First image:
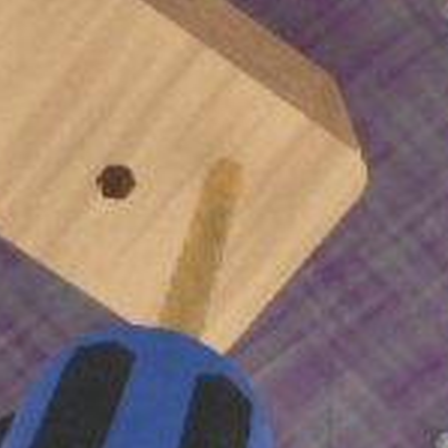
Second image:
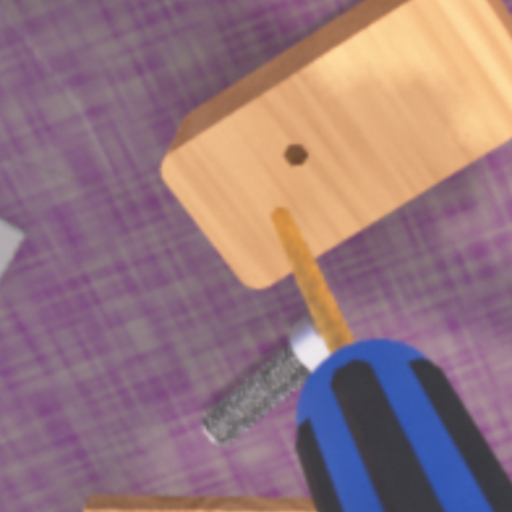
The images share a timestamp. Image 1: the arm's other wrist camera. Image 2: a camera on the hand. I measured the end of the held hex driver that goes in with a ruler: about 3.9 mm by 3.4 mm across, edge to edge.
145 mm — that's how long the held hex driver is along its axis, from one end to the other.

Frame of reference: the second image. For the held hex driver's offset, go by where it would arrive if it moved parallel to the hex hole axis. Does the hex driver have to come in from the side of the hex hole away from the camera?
Yes
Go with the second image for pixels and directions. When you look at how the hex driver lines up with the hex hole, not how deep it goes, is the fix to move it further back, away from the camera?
No
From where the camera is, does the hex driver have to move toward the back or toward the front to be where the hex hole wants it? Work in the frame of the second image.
front
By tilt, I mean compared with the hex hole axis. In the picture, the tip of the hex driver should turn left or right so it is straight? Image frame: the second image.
right
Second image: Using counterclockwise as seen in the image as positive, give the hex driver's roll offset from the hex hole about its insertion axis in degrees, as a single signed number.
-16
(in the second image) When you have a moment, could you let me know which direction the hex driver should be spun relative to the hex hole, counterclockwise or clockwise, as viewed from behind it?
Counterclockwise
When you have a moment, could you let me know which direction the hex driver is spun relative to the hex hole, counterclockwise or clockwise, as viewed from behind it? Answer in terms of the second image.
Clockwise
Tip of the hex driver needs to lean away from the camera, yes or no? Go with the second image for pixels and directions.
No
